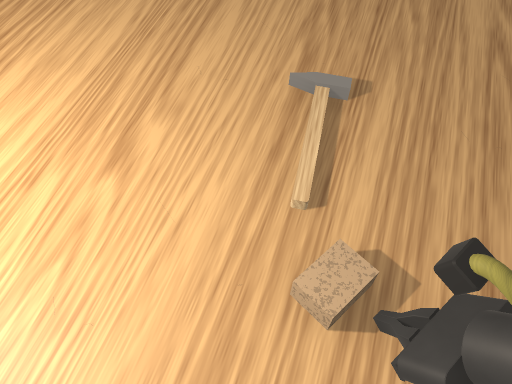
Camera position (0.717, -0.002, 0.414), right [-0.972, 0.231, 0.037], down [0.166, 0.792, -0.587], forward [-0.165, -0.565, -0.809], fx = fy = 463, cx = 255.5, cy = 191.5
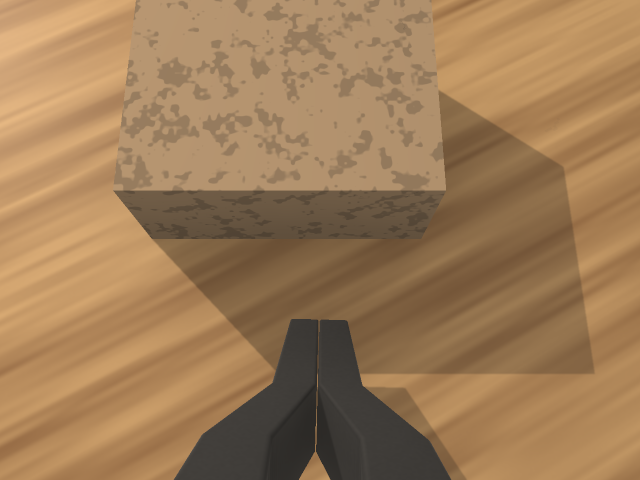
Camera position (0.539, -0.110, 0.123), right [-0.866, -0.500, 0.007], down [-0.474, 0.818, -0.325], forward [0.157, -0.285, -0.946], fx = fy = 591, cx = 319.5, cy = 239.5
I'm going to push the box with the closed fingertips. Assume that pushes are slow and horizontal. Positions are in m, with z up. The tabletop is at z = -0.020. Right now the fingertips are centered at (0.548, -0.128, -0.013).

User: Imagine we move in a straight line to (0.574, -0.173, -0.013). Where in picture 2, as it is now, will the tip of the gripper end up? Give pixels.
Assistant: (320, 146)

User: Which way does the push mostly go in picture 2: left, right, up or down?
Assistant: up

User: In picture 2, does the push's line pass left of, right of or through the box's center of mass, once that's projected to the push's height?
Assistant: Right of it

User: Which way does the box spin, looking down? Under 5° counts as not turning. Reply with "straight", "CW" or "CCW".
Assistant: CCW
